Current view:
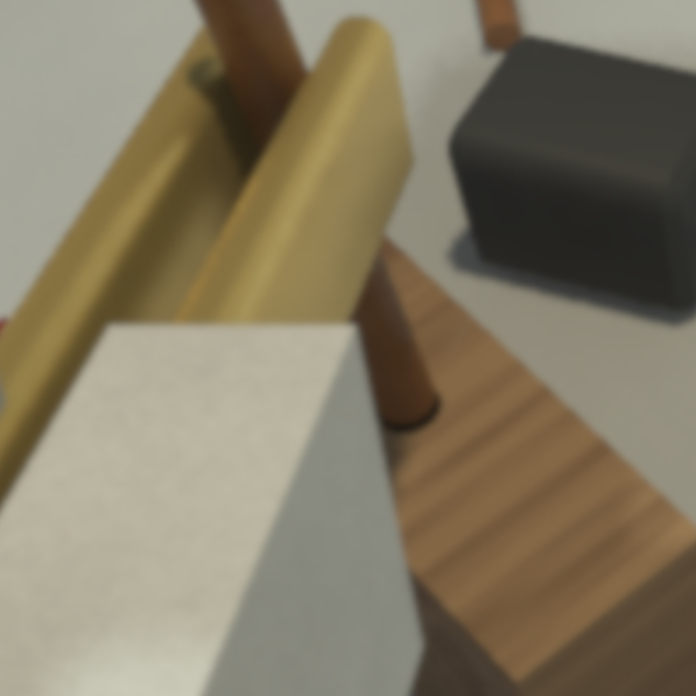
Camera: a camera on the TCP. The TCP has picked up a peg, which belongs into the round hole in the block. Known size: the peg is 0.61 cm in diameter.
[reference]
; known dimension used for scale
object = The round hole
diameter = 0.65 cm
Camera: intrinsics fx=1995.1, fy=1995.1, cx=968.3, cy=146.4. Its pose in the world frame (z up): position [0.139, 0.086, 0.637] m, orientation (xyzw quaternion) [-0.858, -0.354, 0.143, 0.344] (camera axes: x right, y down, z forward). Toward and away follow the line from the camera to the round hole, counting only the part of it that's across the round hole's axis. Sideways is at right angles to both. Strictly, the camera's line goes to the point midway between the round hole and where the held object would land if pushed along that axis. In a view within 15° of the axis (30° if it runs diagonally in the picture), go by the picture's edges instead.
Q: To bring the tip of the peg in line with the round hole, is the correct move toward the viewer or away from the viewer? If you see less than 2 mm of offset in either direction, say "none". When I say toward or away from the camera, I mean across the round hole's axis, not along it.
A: none

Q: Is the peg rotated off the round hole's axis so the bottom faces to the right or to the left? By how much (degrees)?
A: right, 2 degrees

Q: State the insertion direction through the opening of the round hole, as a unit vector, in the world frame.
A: [0.00, 0.00, -1.00]

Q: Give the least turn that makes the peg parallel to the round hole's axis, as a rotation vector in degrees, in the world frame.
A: [-4, -4, 0]

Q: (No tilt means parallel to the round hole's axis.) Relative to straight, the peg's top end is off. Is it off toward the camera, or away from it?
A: toward

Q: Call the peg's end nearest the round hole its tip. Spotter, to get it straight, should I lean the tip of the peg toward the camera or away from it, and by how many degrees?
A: Toward the camera, 5°

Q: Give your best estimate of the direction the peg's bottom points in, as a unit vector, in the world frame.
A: [-0.07, 0.07, -1.00]

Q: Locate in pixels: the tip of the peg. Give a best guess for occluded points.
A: [405, 397]

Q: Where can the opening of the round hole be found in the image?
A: [409, 408]

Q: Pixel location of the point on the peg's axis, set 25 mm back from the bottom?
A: [345, 256]

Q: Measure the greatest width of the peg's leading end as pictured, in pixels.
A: 62 px

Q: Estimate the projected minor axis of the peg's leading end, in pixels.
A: 49 px

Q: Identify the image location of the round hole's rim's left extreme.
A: [378, 419]

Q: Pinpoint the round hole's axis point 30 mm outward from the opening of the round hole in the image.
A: [343, 213]

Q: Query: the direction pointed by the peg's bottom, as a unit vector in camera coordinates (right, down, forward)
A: [0.00, 0.62, 0.78]

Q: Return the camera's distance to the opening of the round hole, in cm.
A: 21.4 cm

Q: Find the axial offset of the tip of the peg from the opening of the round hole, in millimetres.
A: 1.7 mm

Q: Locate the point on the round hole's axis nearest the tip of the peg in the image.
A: [406, 398]

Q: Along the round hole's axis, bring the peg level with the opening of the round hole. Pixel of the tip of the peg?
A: [409, 407]
